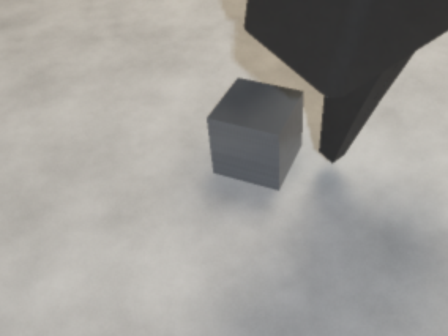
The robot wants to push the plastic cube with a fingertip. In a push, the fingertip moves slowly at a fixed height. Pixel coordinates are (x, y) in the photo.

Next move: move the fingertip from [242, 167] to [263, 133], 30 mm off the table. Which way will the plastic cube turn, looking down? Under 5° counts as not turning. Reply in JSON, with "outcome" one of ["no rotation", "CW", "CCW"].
{"outcome": "CCW"}

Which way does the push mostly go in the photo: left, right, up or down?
up
